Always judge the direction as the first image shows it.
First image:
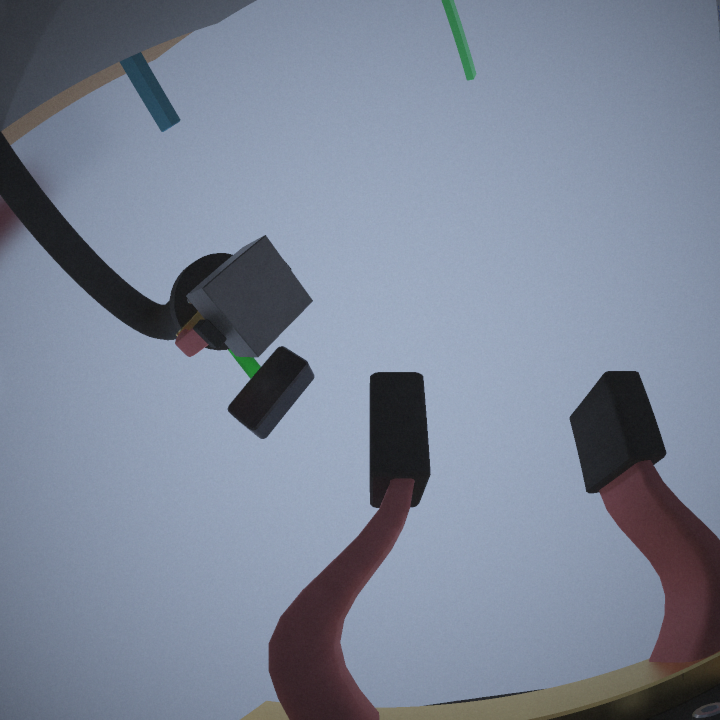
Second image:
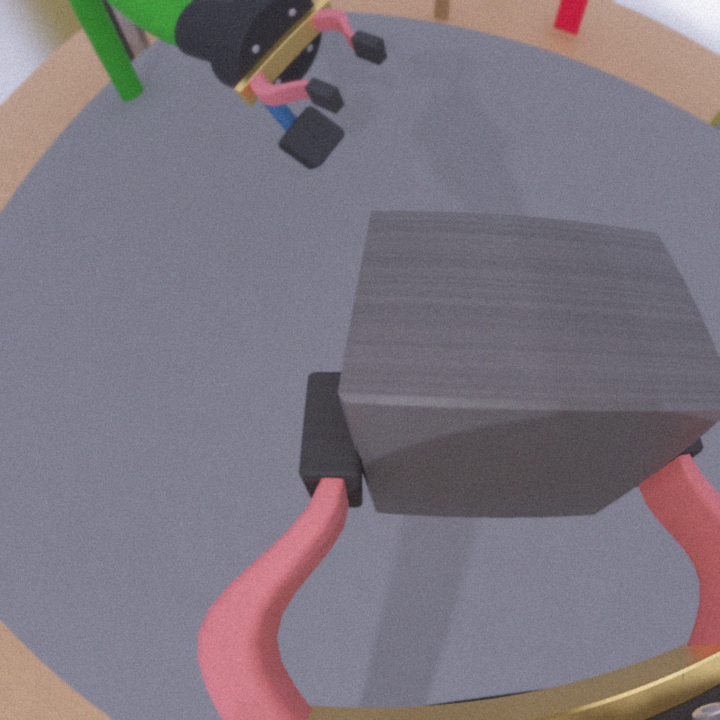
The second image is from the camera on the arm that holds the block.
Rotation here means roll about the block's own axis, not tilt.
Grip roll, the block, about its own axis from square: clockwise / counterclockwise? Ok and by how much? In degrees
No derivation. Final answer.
clockwise, 5 deg
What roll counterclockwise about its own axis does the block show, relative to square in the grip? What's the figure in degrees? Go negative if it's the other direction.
-5
